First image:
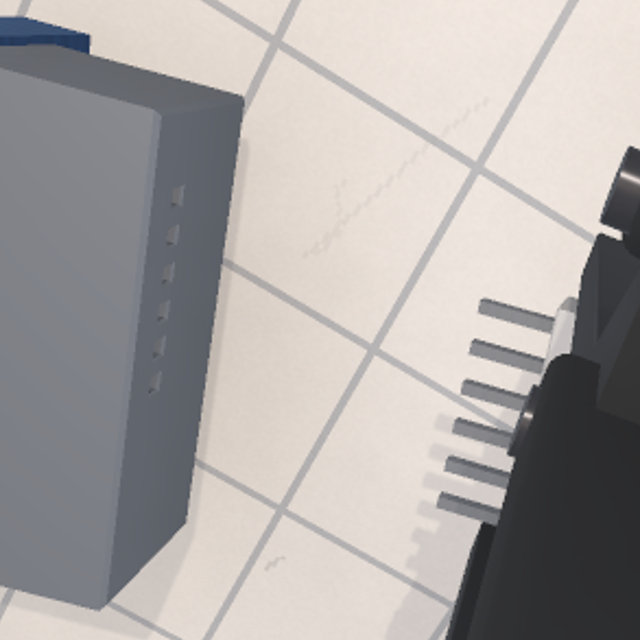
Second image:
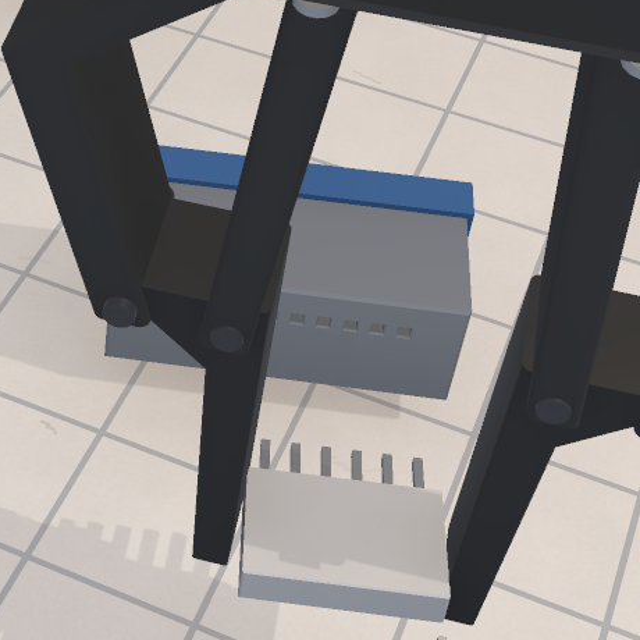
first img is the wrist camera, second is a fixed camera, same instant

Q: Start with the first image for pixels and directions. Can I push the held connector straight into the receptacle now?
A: Not yet. Tilt the held connector's rear end 5.4° away from the viewer, pivoting on its leading end. Shift the held connector 4 mm toward the top of the picture and 10 mm away from the viewer. Then guide it straight in.
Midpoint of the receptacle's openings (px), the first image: (165, 293)
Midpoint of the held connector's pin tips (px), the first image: (459, 405)
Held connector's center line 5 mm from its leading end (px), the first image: (499, 417)
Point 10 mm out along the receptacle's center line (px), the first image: (242, 314)
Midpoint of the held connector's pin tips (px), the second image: (341, 451)
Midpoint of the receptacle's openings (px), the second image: (337, 324)
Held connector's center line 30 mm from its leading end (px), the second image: (342, 588)
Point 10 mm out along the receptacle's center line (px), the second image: (336, 362)
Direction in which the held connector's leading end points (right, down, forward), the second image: [0.11, -0.59, 0.80]
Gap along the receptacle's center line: 41 mm
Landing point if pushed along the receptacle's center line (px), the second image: (345, 285)
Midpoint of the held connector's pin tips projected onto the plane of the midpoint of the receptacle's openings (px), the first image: (123, 317)
